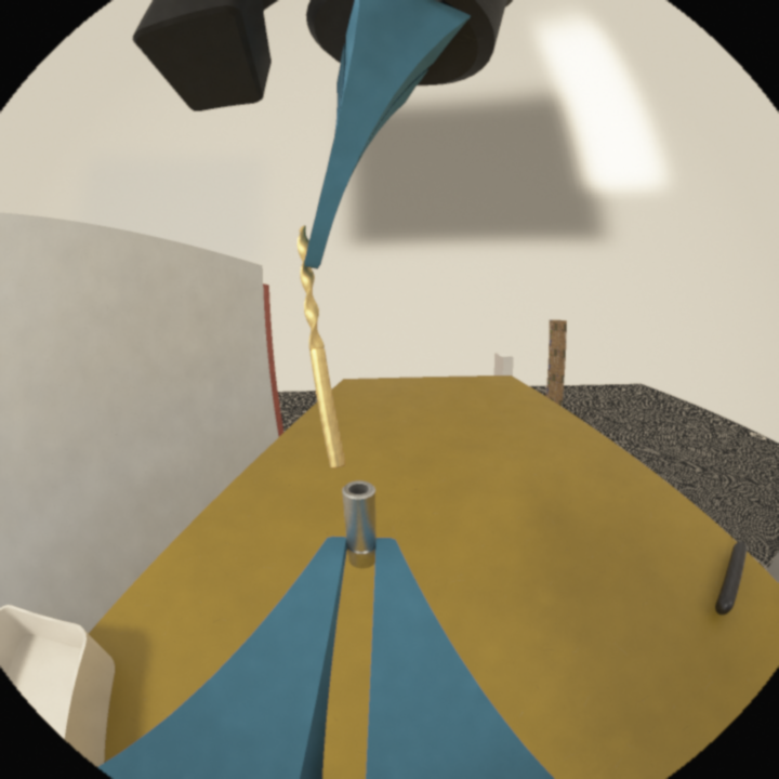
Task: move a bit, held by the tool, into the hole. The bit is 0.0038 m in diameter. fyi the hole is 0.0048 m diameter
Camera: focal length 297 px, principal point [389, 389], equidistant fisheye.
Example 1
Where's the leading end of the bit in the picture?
[338, 466]

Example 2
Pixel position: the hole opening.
[358, 488]

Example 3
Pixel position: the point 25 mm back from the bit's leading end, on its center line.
[319, 362]

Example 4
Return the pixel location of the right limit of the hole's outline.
[369, 487]

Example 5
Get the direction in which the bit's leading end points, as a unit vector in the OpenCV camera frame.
[0.18, 0.98, -0.05]

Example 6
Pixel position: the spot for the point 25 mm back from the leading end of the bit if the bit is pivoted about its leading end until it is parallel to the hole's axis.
[333, 360]

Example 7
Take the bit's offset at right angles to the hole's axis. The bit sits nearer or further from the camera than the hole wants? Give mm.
Further, 4.5 mm.

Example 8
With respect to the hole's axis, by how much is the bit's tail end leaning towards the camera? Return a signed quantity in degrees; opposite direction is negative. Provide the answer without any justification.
-18

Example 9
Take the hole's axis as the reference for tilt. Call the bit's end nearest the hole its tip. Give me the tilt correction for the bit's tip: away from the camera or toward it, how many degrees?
Away from the camera, 18°
